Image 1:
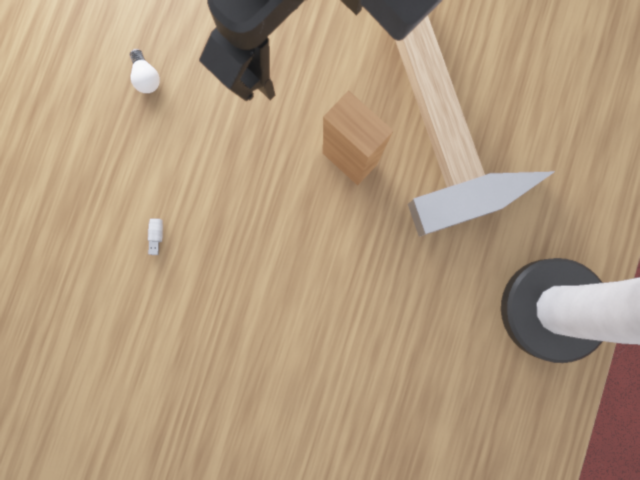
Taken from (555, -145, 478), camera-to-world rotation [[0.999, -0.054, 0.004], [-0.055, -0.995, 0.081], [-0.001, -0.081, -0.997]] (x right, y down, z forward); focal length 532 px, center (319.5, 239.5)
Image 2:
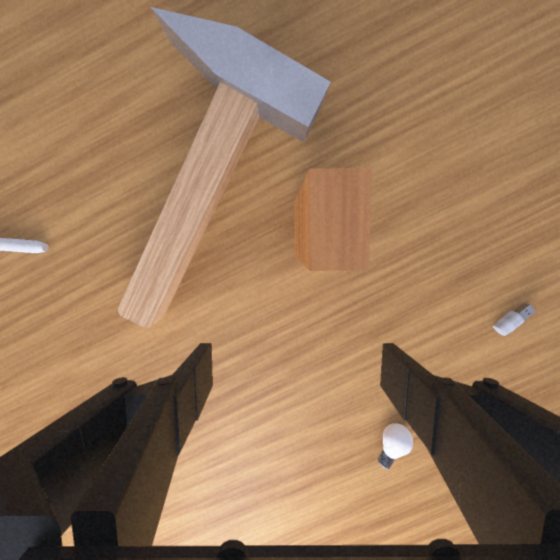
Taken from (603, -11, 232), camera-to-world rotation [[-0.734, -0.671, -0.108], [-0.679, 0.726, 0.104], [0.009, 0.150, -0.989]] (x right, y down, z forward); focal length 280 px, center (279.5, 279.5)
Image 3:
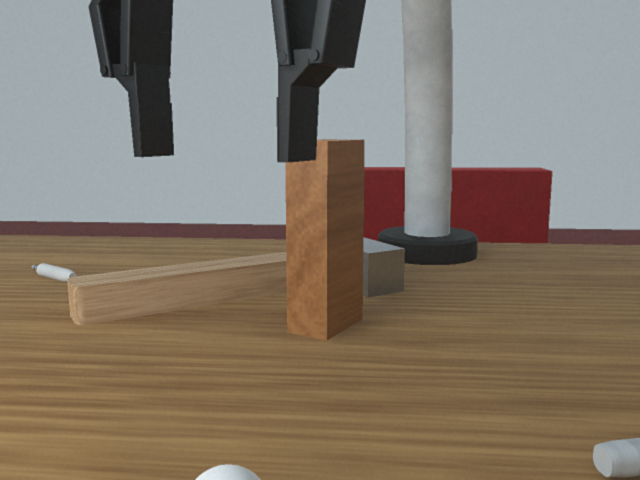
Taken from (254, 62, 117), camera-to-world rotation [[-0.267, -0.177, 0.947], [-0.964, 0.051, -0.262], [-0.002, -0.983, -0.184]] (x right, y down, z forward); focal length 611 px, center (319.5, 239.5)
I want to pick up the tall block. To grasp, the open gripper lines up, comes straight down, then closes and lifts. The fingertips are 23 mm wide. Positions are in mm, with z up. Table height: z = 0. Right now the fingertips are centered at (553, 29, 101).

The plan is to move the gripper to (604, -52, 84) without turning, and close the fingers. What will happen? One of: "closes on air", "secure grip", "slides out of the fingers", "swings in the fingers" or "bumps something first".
secure grip
